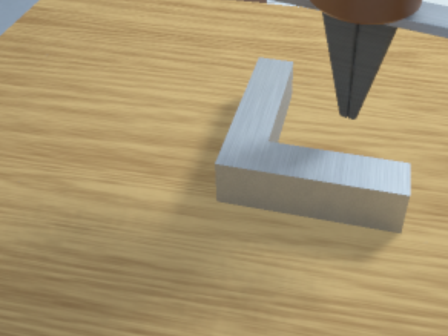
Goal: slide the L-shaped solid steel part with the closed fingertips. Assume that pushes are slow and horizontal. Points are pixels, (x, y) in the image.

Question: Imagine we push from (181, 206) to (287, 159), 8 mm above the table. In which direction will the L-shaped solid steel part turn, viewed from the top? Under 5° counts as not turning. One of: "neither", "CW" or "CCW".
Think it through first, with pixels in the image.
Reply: In the image, it goes mostly right.
The center of mass is at (288, 149). Projected to the push's height, it's at (287, 157).
The push's line passes through the center of mass.
Pushing right, through the center of mass, slides it with almost no turn.
Answer: neither
